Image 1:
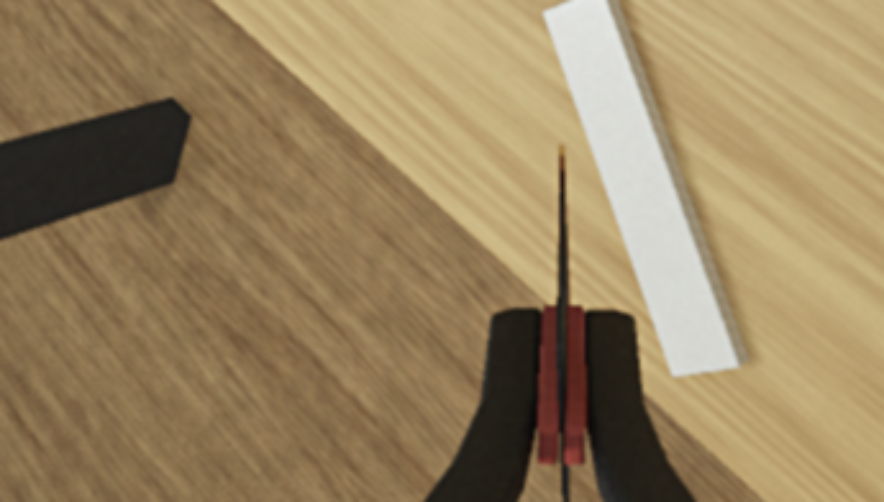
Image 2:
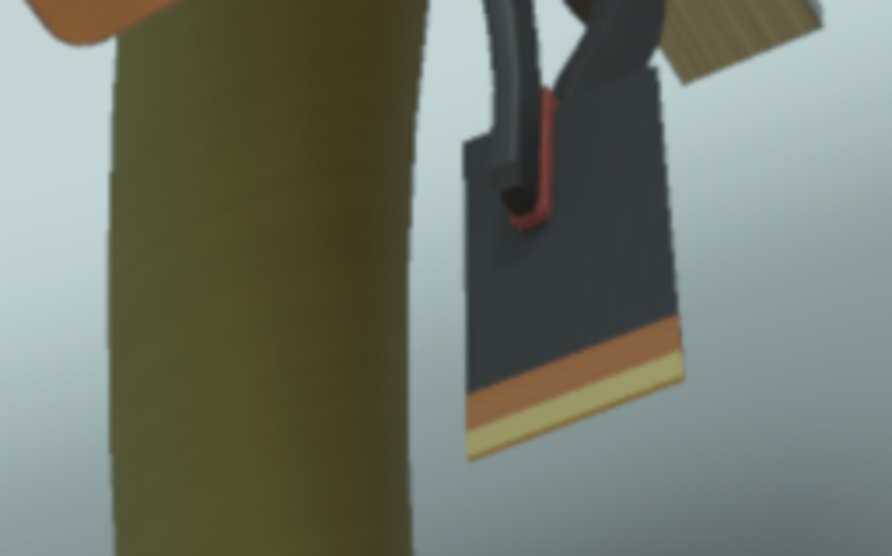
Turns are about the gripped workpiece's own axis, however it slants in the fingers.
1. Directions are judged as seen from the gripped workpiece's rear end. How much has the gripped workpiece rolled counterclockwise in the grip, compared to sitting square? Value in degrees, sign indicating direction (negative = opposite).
+2.8
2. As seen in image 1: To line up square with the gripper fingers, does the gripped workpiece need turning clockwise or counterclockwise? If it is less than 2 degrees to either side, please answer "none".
clockwise
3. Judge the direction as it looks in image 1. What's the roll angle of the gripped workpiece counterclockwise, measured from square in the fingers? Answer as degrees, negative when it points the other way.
+2.8
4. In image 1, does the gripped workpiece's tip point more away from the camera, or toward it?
away
